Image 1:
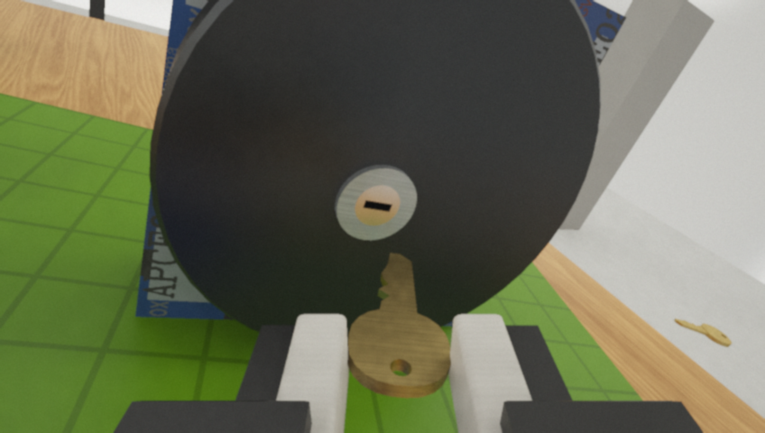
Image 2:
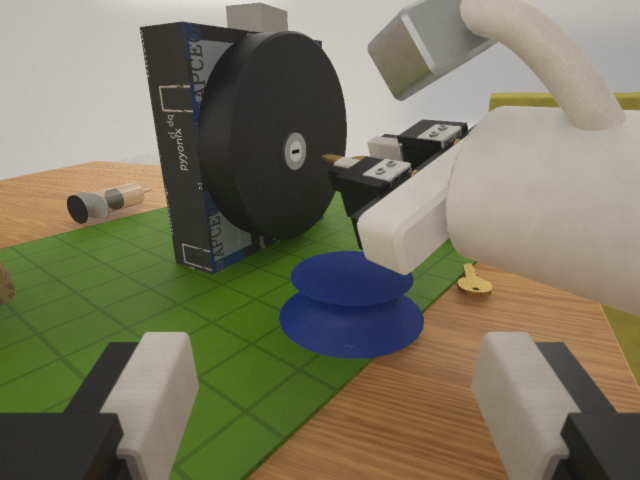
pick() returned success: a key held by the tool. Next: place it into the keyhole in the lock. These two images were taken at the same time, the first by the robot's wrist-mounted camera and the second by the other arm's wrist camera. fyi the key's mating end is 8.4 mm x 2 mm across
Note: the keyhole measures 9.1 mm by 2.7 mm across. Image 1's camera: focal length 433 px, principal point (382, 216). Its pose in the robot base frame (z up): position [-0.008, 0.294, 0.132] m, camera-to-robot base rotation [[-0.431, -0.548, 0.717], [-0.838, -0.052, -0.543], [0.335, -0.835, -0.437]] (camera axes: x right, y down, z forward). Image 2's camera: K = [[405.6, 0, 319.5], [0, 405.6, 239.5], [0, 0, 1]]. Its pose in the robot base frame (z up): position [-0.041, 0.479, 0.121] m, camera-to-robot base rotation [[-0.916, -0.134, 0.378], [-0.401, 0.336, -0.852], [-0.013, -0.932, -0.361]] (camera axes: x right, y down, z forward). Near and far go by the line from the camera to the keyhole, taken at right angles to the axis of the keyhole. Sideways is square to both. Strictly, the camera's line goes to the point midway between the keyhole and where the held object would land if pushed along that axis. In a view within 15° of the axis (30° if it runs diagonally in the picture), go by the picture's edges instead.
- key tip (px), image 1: (394, 256)
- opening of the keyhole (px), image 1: (377, 206)
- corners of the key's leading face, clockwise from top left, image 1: (390, 252), (399, 254), (398, 260), (389, 259)
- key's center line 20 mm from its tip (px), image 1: (396, 306)
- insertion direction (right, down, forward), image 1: [-0.30, -0.53, 0.79]
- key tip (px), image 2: (322, 157)
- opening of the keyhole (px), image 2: (295, 151)
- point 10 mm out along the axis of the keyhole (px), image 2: (307, 152)
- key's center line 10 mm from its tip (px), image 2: (332, 159)
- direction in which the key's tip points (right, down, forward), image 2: [-0.63, -0.27, 0.73]
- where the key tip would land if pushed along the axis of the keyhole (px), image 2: (294, 154)
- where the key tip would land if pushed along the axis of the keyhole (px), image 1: (369, 209)
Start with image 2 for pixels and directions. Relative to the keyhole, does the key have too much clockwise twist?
No.
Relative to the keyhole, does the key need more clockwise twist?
Yes.
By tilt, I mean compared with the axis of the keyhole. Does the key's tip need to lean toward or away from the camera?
It needs to lean toward the camera.
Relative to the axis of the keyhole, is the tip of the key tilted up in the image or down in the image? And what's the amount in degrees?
4° up
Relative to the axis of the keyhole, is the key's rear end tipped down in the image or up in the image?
down
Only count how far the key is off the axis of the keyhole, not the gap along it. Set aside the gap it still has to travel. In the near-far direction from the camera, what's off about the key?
It's too near the camera.
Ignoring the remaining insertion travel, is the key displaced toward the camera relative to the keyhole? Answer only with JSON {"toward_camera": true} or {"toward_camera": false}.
{"toward_camera": true}
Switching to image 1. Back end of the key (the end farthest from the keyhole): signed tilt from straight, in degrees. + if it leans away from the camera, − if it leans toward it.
-13°
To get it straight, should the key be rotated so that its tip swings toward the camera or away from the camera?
Toward the camera
